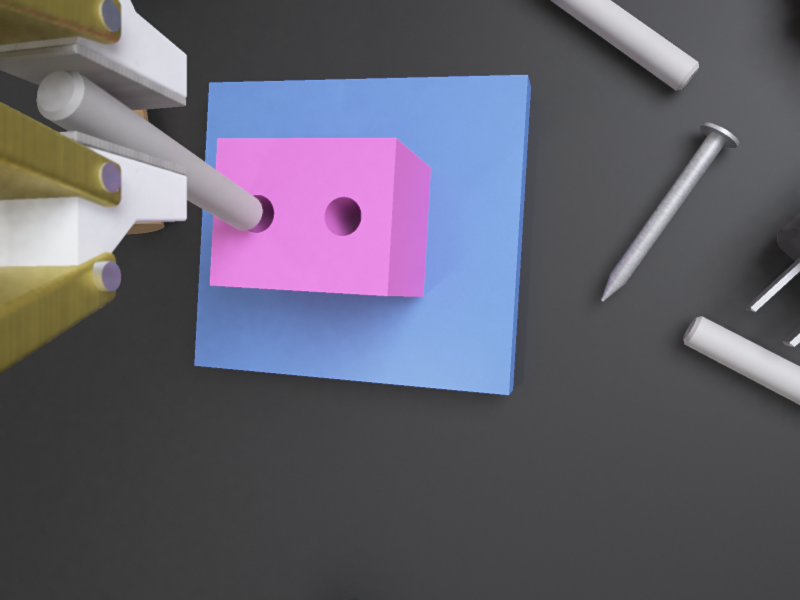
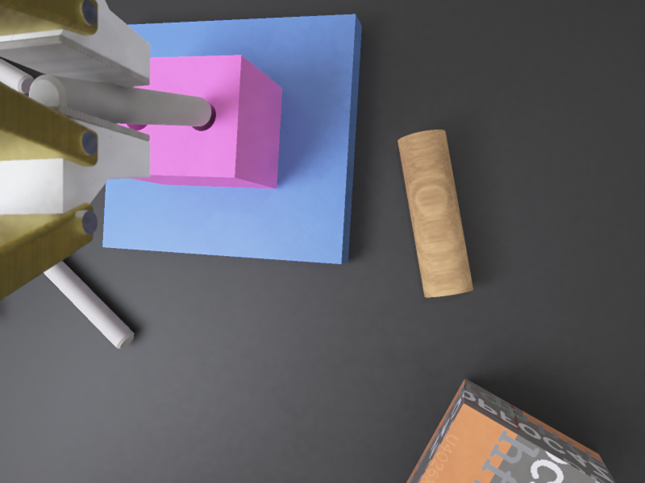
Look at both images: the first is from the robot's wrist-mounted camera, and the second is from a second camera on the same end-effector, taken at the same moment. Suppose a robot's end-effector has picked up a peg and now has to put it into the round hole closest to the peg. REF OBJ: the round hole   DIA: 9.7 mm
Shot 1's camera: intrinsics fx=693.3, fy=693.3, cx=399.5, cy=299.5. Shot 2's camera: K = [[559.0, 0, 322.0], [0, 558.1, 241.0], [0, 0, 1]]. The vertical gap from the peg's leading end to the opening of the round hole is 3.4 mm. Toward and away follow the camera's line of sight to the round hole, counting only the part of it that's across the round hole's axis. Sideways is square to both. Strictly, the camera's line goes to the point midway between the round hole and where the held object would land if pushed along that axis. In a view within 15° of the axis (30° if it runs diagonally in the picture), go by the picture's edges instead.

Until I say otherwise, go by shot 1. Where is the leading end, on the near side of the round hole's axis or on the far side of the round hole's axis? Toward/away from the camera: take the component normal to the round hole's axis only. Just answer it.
far side
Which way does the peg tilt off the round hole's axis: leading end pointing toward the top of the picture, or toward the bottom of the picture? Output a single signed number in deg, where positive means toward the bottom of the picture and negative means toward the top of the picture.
10
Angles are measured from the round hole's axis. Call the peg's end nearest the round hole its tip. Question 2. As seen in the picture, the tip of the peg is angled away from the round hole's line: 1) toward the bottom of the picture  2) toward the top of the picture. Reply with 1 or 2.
1
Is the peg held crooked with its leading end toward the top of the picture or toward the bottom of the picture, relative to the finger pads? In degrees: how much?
down, 10 degrees
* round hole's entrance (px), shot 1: (256, 213)
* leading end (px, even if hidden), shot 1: (247, 214)
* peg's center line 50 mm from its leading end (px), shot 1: (120, 132)
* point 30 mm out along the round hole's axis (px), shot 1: (192, 196)
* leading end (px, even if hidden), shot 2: (199, 111)
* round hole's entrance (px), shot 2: (202, 115)
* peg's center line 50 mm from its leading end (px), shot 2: (96, 102)
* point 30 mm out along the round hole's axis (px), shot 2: (149, 91)
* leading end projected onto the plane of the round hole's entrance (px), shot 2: (204, 114)
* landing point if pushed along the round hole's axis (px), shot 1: (253, 215)
